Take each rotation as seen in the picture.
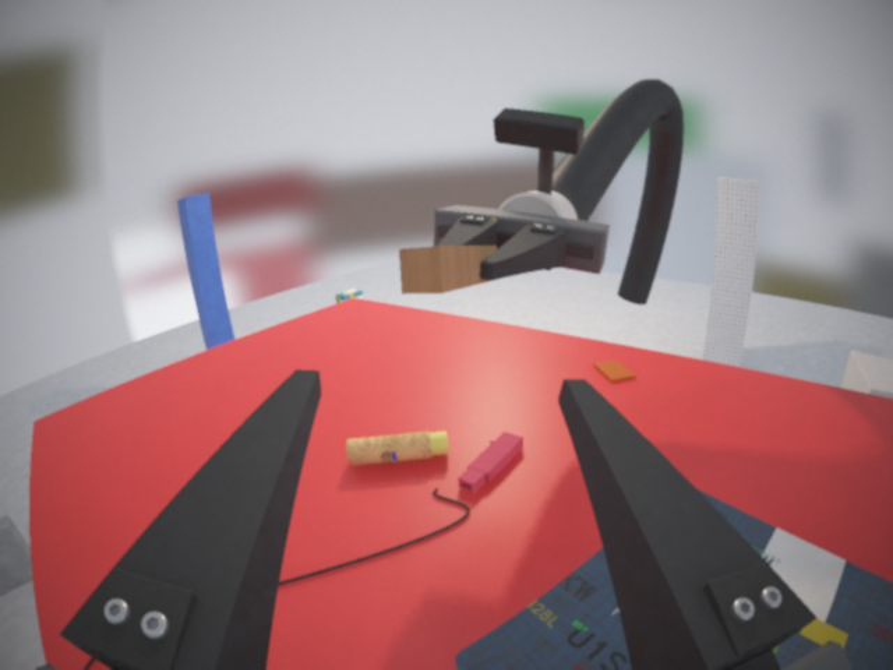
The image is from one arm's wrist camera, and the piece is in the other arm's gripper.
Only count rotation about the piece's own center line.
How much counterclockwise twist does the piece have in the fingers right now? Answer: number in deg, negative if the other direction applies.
10
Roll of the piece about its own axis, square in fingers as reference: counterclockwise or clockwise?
Counterclockwise
